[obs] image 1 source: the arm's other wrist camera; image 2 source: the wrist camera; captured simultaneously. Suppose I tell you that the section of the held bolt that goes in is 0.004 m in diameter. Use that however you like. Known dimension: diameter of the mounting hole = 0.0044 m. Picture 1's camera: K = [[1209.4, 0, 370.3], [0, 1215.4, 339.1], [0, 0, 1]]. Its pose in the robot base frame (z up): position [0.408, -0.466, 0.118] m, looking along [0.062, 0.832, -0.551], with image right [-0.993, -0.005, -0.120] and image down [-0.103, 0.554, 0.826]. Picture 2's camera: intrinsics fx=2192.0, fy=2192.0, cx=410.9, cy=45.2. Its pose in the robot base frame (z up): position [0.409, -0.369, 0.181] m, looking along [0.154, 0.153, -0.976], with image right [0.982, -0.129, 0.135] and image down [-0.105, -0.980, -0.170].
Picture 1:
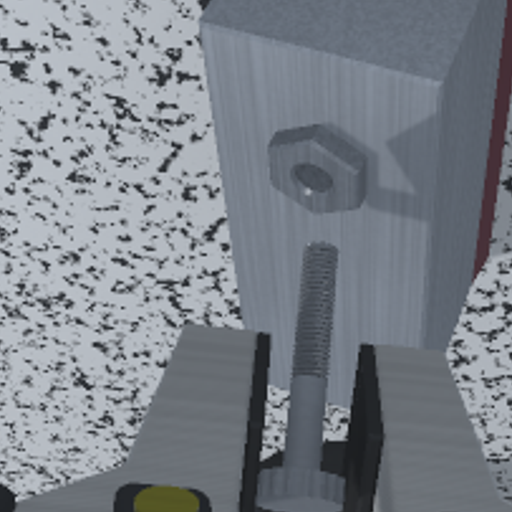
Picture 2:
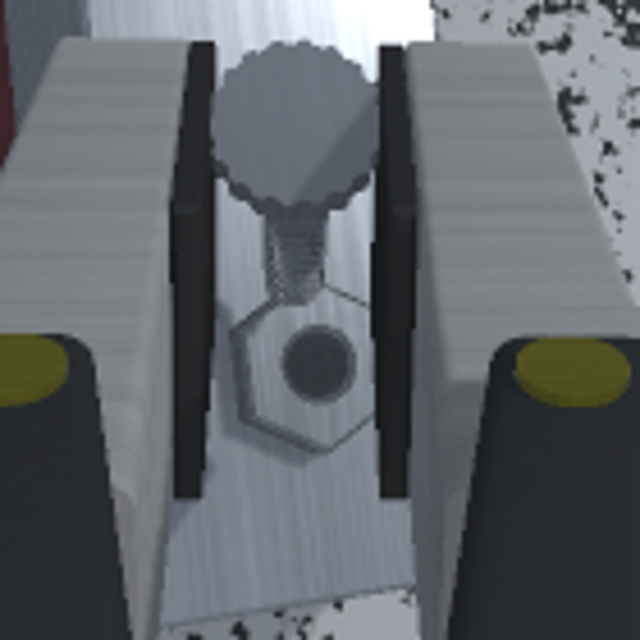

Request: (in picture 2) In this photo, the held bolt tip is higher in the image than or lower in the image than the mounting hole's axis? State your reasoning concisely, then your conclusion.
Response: Tip at [294, 279], mounting hole at [319, 364]
Gap along the axis ≈ 4.3 mm
Pushed straight in, it lands at [275, 285]
Its miss has a component of 87.0 px toward the top of the picture
Scale that way ≈ 14.96 px/mm
Offset = 87.0 / 14.96 = 5.8 mm
Answer: higher

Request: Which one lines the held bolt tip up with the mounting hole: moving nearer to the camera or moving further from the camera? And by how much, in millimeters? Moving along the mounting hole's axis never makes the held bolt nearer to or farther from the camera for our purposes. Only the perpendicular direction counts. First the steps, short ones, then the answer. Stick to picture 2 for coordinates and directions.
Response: Picture 2: tip at [294, 279], mounting hole at [319, 364]
Picture 1: tip at [321, 248], mounting hole at [312, 181]
Let g be the gap along the axis, d the offset away from picture 2's camera, and s the offset downward in picture 2
s ≈ -5.8 mm
In picture 2 it looks -0.7 mm out along the axis: 0.31 g + 0.95 d + 0.06 s = -0.7
In picture 1 it looks 6.1 mm out along the axis: 0.8 g + 0.26 d - 0.55 s = 6.1
Solving: g = 4.2 mm, d = -1.7 mm
Answer: further, 1.7 mm

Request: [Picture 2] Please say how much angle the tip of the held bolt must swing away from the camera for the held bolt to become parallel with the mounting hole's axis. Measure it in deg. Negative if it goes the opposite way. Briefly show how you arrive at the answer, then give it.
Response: Tip at [294, 279]
20 mm back along its center line: [295, 174]
If it were straight, that would be at [397, 247]
The difference has a component of 74.9 px nearer to the camera
At about 16.53 px/mm, that's 74.9 / 16.53 = 4.5 mm
Its tail end leans asin(4.5 / 20) = 13° that way, so its tip points further from the camera
Answer: -13
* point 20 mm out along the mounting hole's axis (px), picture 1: [240, 326]
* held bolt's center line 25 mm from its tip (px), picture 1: [300, 472]
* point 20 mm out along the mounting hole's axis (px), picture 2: [423, 345]
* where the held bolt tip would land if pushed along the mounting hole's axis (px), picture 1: [334, 220]

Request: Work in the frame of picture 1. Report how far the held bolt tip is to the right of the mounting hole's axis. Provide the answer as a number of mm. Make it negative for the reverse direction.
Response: +4.0
